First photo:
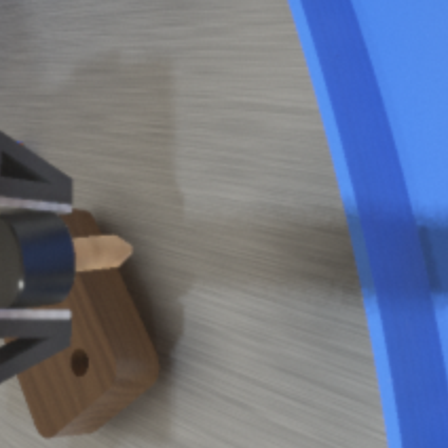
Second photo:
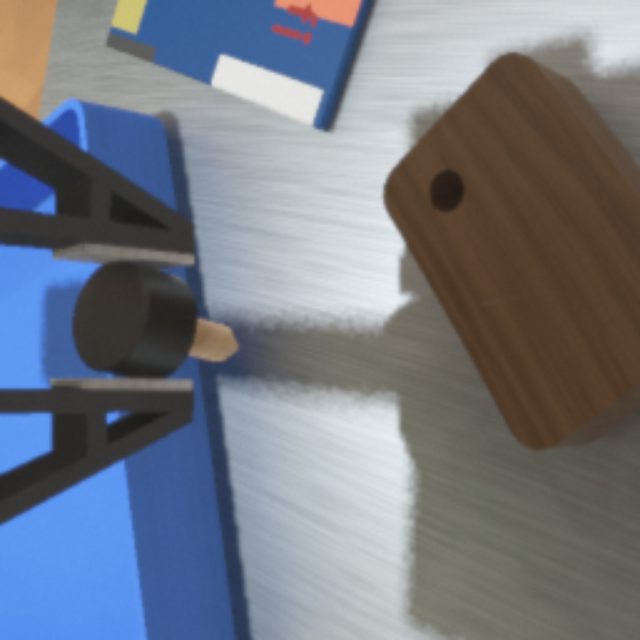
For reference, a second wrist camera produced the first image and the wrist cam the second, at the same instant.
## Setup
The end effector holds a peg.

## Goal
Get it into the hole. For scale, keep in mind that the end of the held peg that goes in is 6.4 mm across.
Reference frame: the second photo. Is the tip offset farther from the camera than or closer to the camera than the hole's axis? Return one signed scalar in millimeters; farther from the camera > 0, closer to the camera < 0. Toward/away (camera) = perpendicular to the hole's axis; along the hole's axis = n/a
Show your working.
The second photo: tip at [234, 347], hole at [446, 191]
The first photo: tip at [130, 249], hole at [79, 362]
Let g be the gap along the axis, d the offset away from the second photo's camera, and s the offset downward in the second photo
s ≈ 31.5 mm
In the second photo it looks 28.6 mm out along the axis: 0.6 g + 0.79 d - 0.14 s = 28.6
In the first photo it looks -11.3 mm out along the axis: 0.77 g - 0.61 d - 0.17 s = -11.3
Solving: g = 15.8 mm, d = 29.7 mm
=> 29.7
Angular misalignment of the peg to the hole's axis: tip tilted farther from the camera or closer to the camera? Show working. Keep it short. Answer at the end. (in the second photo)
If it were straight, the peg would be seen about 48° from end-on
It's seen about 42° from end-on
Its tail end leans 48 - 42 = 6° closer to the camera, so its tip points farther from the camera
=> Farther
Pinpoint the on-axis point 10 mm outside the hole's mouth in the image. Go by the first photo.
[47, 364]
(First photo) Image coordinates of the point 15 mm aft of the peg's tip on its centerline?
[67, 255]
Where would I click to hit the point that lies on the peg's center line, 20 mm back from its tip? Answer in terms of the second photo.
[153, 326]
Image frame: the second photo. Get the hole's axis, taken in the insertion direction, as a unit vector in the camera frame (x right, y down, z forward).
[0.80, 0.01, 0.60]
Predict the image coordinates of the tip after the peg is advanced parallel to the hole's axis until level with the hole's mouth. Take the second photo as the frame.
[297, 350]
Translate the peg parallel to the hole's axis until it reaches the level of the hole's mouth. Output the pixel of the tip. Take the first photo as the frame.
[183, 253]
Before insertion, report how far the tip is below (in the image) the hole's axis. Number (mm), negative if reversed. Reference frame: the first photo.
-25.6
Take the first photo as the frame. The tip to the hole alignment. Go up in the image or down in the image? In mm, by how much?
25.6 mm down
